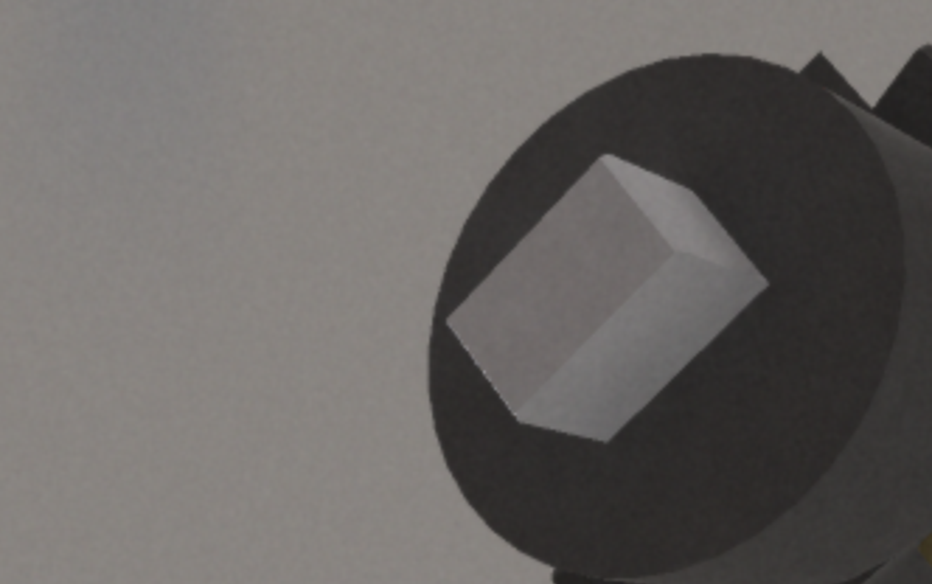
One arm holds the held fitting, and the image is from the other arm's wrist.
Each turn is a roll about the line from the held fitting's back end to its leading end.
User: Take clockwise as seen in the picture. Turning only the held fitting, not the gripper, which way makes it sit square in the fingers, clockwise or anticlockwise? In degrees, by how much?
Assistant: 8° anticlockwise
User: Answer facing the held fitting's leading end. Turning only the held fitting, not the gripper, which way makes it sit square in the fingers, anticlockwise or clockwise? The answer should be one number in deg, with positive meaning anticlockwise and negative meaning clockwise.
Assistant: 8
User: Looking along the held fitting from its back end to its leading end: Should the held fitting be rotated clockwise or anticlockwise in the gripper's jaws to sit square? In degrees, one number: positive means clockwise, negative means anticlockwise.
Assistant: 8
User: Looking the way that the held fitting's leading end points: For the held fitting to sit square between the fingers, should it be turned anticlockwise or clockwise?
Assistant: Clockwise
